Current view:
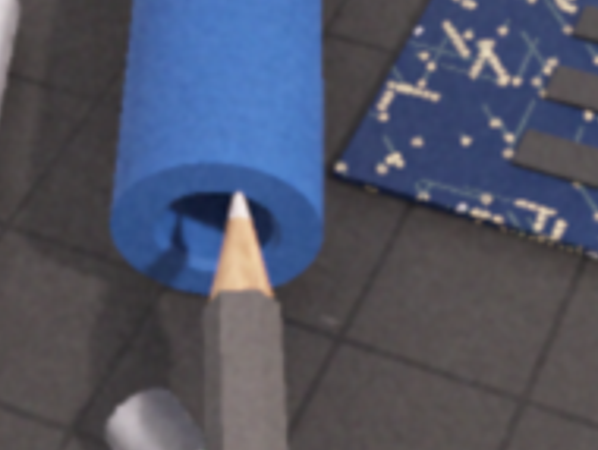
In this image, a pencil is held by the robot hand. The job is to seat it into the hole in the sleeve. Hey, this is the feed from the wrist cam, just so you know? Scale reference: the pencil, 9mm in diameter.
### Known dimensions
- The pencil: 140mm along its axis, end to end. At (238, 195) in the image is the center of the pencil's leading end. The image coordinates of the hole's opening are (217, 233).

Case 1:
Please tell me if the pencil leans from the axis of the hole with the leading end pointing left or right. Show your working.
Leading end at (238, 195)
30 mm back along its center line: (245, 408)
If it were straight, that would be at (230, 401)
The difference has a component of 15.1 px right
At about 8.95 px/mm, that's 15.1 / 8.95 = 1.7 mm
Its tail end leans asin(1.7 / 30) = 3° that way, so its leading end points left
Answer: left

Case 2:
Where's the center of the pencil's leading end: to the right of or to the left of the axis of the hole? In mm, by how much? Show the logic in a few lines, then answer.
Leading end at (238, 195), hole at (217, 233)
Gap along the axis ≈ 0.2 mm
Pushed straight in, it lands at (238, 194)
Its miss has a component of 19.3 px right
Scale that way ≈ 7.97 px/mm
Offset = 19.3 / 7.97 = 2.4 mm
Answer: right, 2.4 mm

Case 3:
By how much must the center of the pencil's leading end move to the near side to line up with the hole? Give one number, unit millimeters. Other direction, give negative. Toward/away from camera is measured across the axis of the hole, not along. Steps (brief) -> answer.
Leading end at (238, 195), hole at (217, 233)
Gap along the axis ≈ 0.2 mm
Pushed straight in, it lands at (238, 194)
Its miss has a component of 39.3 px to the near side
Scale that way ≈ 5.04 px/mm
Offset = 39.3 / 5.04 = 7.8 mm
Answer: -7.8

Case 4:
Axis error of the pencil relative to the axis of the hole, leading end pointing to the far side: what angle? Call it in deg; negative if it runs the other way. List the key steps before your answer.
Leading end at (238, 195)
30 mm back along its center line: (245, 408)
If it were straight, that would be at (230, 401)
The difference has a component of 6.4 px to the far side
At about 4.63 px/mm, that's 6.4 / 4.63 = 1.4 mm
Its tail end leans asin(1.4 / 30) = 3° that way, so its leading end points to the near side
Answer: -3
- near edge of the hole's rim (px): (218, 196)
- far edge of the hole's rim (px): (216, 266)
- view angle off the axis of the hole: 51°
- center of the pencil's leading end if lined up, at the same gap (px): (217, 234)
